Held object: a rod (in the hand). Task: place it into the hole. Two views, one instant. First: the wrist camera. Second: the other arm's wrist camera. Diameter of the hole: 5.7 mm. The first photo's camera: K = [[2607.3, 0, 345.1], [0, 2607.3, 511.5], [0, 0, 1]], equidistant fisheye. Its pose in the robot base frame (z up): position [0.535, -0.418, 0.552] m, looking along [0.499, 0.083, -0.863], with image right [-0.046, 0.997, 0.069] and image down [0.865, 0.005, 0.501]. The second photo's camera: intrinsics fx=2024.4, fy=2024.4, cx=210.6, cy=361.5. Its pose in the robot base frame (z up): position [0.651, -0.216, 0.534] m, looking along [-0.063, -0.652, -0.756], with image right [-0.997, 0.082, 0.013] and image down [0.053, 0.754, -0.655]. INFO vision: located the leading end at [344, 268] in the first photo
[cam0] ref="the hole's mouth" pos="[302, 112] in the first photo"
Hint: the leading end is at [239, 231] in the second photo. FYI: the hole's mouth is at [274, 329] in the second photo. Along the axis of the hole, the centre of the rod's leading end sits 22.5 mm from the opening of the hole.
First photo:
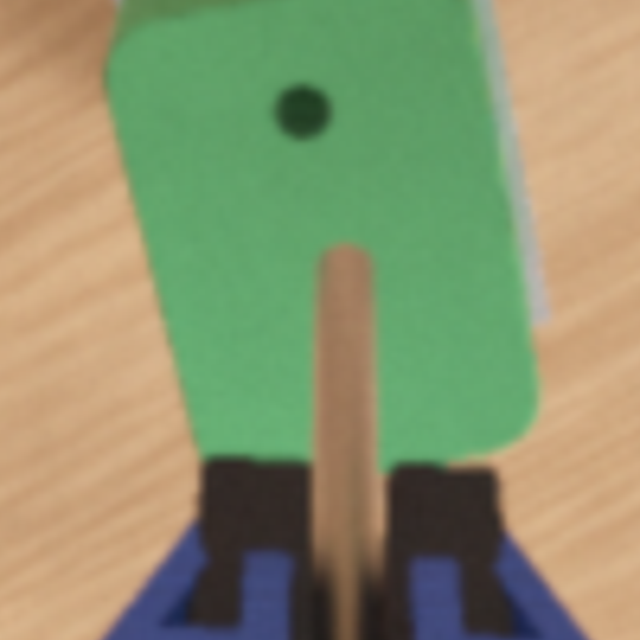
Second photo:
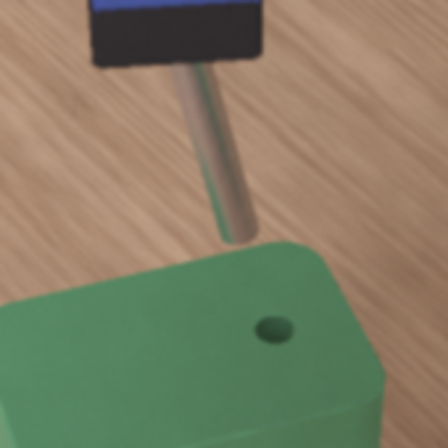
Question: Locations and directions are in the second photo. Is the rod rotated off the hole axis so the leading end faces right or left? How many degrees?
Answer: right, 12°
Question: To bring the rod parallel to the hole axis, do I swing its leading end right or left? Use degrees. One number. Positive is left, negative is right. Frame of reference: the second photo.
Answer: 12
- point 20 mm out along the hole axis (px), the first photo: [299, 199]
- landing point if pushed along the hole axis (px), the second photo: [239, 353]
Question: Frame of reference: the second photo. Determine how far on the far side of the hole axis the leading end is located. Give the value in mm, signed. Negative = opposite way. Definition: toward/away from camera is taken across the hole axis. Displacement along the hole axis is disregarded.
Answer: -4.7
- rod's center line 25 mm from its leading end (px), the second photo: [196, 84]
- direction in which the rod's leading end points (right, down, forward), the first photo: [0.00, -0.69, 0.73]
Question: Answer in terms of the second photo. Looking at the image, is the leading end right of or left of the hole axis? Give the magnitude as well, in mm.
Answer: left, 4.9 mm
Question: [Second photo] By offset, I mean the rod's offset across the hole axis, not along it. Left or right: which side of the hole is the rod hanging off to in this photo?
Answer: left
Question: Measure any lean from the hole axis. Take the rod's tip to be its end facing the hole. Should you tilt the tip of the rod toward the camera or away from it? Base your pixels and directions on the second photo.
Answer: toward
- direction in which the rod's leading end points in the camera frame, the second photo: [0.22, 0.67, 0.71]
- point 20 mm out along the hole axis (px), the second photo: [276, 221]
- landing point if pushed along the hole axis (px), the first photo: [344, 166]
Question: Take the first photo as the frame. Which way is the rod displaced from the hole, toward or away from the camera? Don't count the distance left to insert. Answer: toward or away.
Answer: away
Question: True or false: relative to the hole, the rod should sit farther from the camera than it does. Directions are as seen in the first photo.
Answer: False
